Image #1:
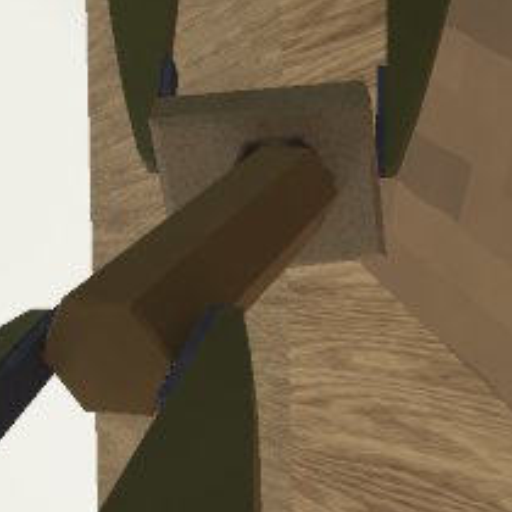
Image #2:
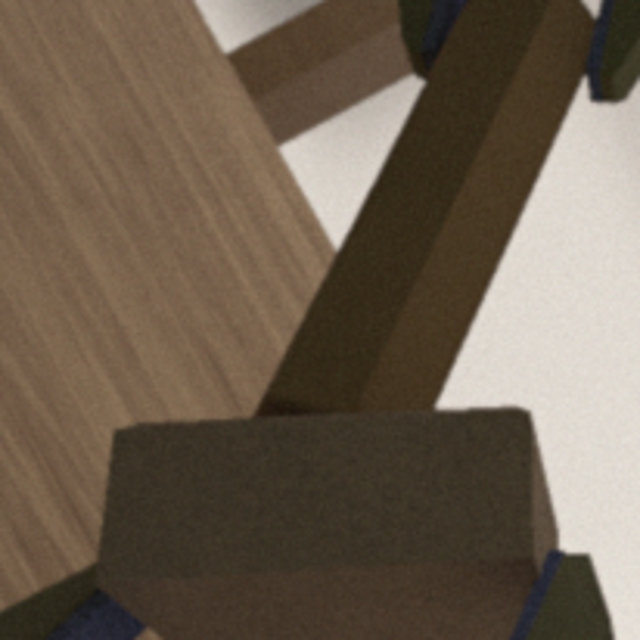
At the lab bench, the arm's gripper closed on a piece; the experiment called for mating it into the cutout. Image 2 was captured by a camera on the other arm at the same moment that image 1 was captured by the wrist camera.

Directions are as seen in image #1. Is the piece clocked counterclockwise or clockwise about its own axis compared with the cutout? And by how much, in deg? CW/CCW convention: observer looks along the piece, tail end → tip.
clockwise, 2°
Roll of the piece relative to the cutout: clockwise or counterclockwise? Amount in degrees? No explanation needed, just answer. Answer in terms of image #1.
clockwise, 2°
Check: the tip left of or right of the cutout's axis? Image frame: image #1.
right
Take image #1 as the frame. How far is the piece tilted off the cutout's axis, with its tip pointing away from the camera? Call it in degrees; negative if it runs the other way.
-1
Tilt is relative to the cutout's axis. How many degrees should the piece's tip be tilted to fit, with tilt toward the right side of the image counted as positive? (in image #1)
-21°
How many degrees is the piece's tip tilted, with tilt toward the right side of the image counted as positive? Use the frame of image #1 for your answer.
21°
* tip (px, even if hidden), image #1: [291, 188]
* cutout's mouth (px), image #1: [279, 183]
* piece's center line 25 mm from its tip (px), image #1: [246, 230]
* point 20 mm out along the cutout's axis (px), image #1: [280, 214]
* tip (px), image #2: [329, 443]
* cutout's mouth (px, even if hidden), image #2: [347, 468]
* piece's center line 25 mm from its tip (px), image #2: [405, 286]
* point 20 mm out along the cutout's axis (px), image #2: [353, 334]
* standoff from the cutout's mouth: 3.8 mm
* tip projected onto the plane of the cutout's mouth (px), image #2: [328, 469]
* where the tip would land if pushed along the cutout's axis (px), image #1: [291, 183]
